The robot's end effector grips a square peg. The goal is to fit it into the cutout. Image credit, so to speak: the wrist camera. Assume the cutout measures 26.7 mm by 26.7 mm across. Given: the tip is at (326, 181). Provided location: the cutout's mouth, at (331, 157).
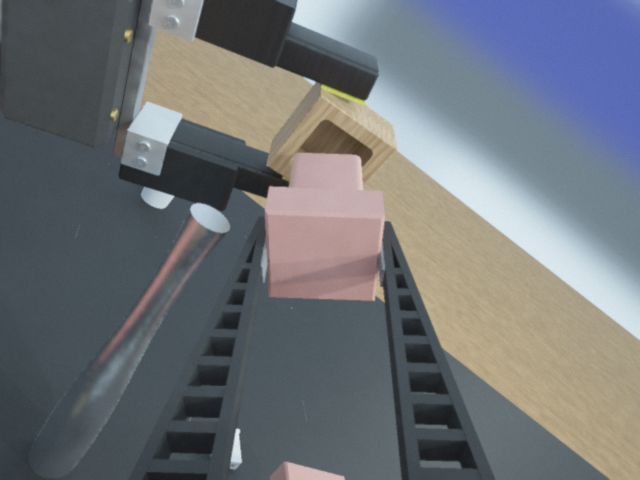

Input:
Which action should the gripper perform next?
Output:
Roll the square peg 35° clockwise, as seen from its tail end. Shift the square peg 1.8 mm right and 2.7 mm towards the camera. Then push it straight in.

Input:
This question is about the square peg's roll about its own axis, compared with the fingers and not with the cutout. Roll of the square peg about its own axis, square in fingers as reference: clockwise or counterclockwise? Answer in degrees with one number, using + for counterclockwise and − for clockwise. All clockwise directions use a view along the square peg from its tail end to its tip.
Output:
0

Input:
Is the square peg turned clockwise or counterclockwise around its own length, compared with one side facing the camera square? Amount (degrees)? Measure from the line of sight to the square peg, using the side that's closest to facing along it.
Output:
0°

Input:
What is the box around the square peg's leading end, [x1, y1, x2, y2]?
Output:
[296, 153, 358, 207]

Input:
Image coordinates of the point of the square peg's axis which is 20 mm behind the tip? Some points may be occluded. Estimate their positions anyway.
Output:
(325, 209)

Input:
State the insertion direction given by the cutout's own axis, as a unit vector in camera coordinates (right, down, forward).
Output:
[0.01, -0.60, 0.80]

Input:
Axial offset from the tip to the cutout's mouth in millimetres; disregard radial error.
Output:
14.5 mm

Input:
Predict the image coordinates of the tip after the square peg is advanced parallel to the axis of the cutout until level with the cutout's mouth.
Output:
(326, 163)
